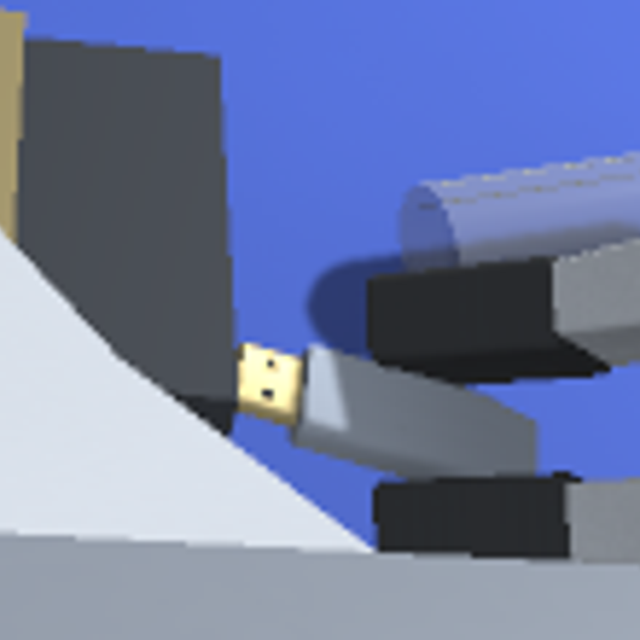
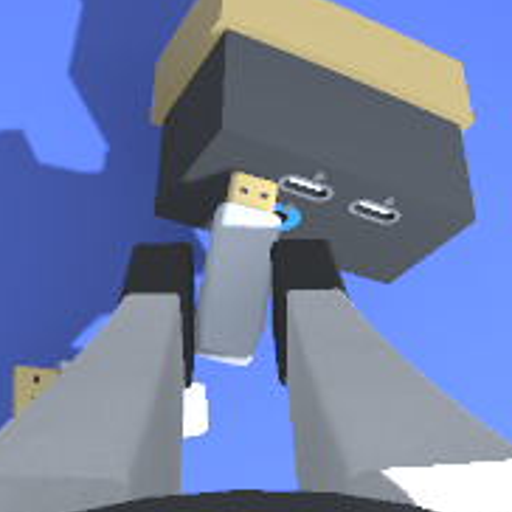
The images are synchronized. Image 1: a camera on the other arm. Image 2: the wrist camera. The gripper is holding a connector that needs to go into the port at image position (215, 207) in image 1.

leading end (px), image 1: (235, 375)
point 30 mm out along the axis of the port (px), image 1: (477, 234)
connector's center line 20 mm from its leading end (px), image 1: (415, 427)
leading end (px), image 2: (255, 179)
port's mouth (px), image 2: (374, 211)
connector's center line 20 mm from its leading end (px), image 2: (235, 285)
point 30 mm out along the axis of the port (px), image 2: (386, 359)
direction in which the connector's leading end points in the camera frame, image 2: [0.17, -0.90, 0.40]
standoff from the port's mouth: 1.4 mm
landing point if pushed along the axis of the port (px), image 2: (255, 173)
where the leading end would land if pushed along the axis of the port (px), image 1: (222, 374)

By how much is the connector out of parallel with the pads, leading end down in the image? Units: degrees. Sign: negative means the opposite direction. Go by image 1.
-11

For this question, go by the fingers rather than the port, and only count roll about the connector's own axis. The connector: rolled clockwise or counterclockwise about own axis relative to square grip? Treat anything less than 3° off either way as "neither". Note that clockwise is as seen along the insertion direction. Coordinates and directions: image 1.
clockwise

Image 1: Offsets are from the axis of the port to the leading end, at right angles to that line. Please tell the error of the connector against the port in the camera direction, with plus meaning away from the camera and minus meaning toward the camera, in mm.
-16.9 mm

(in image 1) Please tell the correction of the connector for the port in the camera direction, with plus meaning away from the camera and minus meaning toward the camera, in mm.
+16.9 mm

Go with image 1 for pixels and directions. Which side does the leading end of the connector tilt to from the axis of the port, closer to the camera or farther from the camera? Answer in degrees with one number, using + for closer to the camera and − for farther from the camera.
4

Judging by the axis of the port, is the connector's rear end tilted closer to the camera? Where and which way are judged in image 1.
no

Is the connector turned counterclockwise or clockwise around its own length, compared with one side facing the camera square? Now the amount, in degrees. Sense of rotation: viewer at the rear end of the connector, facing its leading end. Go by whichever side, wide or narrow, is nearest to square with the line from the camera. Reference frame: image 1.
Hard to tell from this view: probably between 36° clockwise and 0°. A closer look or another angle would help.

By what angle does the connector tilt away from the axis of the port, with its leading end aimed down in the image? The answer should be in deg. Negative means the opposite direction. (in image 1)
-10

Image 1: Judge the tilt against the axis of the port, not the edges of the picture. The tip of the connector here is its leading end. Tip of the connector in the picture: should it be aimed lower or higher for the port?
lower

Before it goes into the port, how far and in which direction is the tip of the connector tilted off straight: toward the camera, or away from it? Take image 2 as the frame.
6° toward the camera

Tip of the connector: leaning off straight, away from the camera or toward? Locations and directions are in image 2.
Toward
